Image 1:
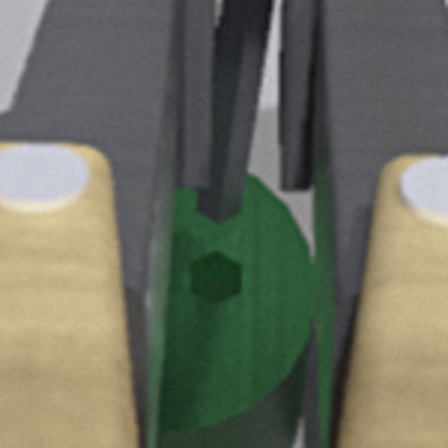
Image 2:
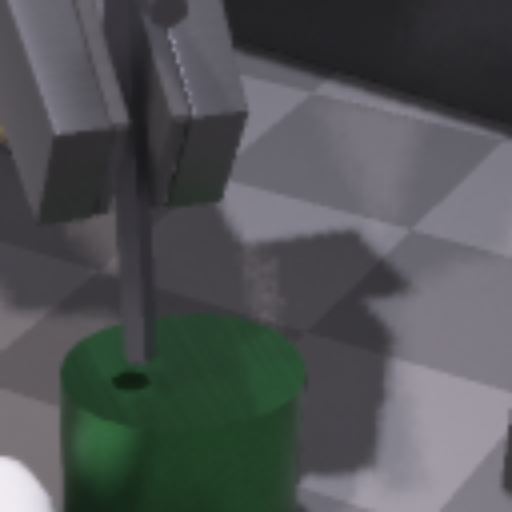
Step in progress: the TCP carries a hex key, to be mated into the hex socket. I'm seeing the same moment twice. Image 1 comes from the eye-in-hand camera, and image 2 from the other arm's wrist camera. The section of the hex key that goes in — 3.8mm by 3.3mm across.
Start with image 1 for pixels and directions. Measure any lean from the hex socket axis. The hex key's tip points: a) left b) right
a
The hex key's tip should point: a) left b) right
b
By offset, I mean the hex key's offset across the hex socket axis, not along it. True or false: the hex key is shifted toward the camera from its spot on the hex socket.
False
